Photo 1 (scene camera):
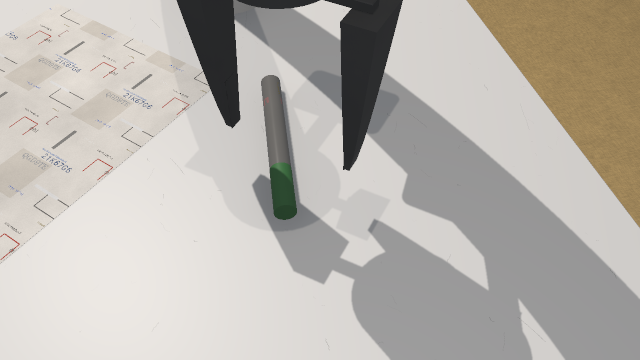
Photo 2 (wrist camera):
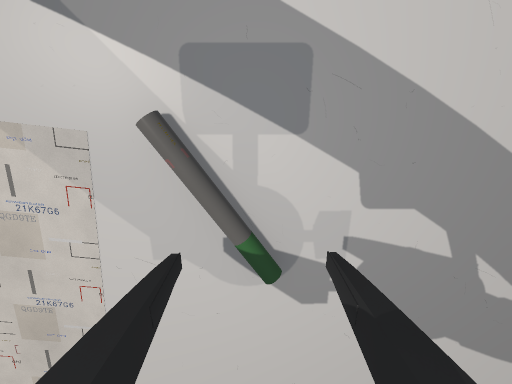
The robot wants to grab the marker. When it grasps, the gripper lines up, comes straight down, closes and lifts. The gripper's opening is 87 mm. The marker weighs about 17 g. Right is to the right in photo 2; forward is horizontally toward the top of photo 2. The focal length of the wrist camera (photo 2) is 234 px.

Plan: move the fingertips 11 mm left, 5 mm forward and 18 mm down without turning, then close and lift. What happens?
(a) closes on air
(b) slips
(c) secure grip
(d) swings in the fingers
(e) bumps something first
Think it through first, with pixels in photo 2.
Open fingertips: (172, 237) and (303, 236)
Their height above the table: 20 mm
Way in: clear.
Between the pads: nothing. They close 4 mm short of it.
Answer: a

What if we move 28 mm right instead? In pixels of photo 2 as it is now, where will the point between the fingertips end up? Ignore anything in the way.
(300, 259)
